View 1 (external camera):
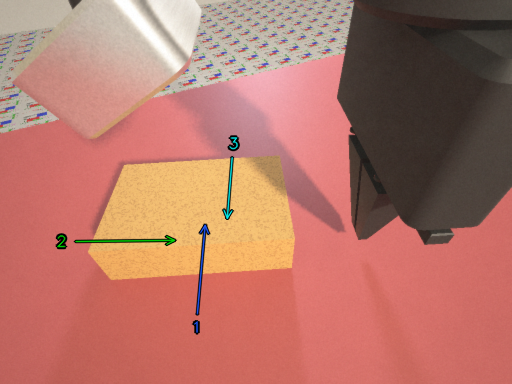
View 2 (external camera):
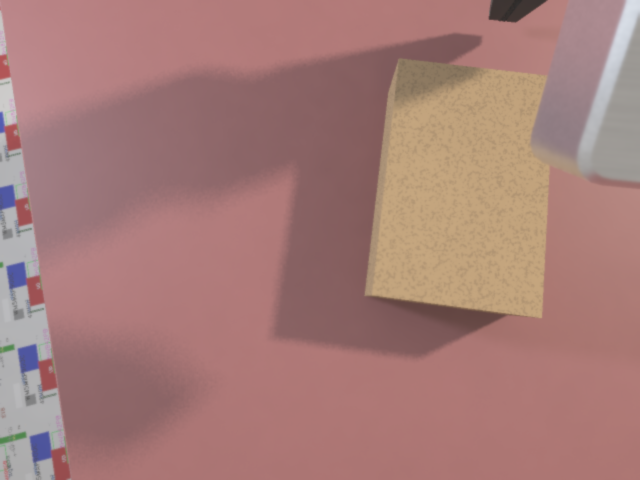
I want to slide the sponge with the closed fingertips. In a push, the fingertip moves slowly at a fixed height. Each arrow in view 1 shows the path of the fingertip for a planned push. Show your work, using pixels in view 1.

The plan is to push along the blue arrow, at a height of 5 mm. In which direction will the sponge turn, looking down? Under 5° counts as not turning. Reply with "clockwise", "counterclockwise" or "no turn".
Center of mass: (202, 212)
Path: (197, 313) to (205, 225)
Looking along the push, its line passes 1 mm right of the center of mass.
That leaves almost no lever to turn it.
Answer: no turn
